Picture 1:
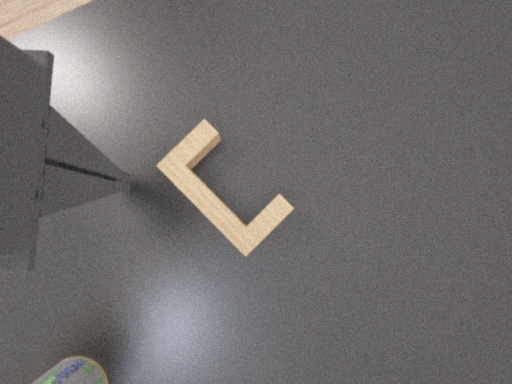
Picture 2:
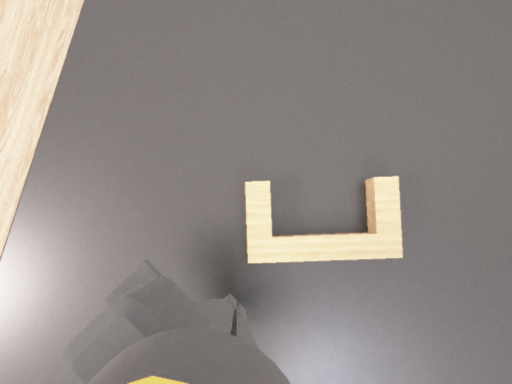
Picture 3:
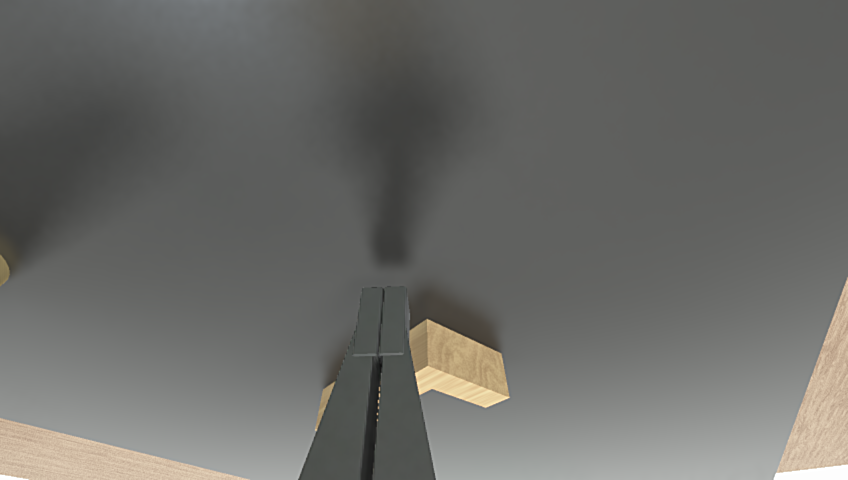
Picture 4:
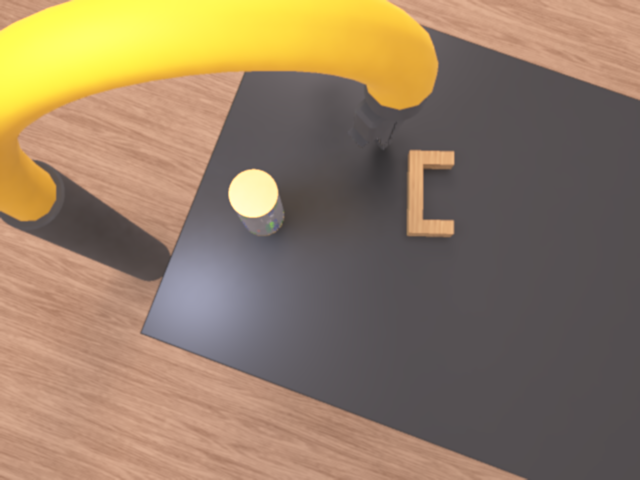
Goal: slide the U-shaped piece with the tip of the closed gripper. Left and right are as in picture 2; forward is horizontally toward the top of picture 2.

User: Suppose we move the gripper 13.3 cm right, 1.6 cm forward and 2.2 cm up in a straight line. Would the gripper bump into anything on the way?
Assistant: No
